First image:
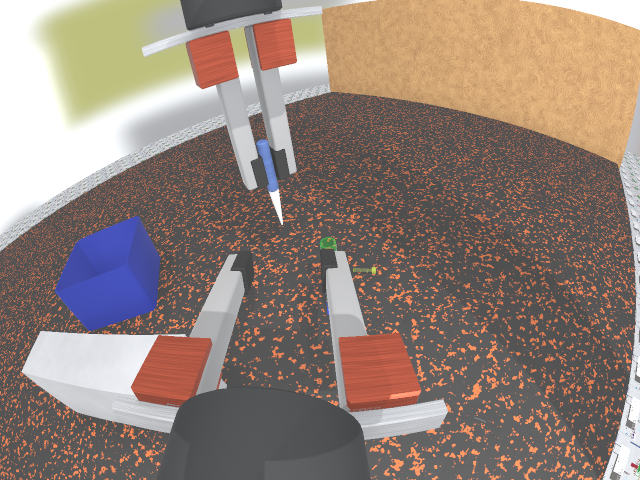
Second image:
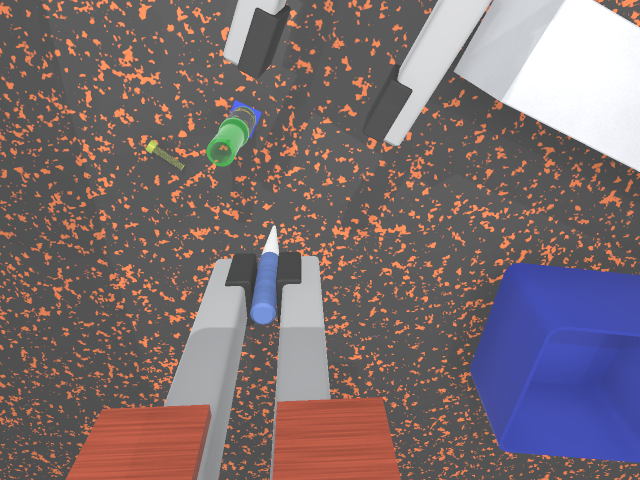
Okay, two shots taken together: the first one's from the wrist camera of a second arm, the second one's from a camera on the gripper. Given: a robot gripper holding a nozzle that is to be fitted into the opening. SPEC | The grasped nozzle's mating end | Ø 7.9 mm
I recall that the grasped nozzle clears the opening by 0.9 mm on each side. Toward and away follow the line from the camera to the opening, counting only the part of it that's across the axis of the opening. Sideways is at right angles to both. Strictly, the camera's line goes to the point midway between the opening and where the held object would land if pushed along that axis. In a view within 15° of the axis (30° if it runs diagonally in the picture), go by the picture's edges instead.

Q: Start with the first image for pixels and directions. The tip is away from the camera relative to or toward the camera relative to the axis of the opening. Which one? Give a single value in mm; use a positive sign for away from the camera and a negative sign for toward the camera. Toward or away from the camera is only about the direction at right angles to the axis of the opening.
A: +24

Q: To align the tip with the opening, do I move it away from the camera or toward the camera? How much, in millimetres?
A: 24 mm toward

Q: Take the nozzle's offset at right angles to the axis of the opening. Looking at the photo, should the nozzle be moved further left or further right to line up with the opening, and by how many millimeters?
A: Further right, 33 mm

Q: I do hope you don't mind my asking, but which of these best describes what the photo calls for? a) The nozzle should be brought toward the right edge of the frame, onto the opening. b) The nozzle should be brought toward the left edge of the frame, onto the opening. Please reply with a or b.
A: a
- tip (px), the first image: (282, 224)
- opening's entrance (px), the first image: (327, 242)
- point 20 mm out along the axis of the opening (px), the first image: (325, 223)
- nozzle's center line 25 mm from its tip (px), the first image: (276, 199)
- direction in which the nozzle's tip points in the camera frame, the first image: [0.11, 0.71, 0.69]
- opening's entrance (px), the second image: (220, 152)
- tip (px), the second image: (274, 227)
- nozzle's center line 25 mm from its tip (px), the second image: (271, 249)
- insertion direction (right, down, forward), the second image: [-0.04, -0.40, 0.91]
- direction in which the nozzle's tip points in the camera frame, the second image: [-0.04, -0.41, 0.91]
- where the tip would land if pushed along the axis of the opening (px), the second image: (275, 221)
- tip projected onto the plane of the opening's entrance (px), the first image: (284, 230)

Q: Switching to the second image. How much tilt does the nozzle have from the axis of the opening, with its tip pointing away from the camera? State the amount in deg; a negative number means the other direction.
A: 0
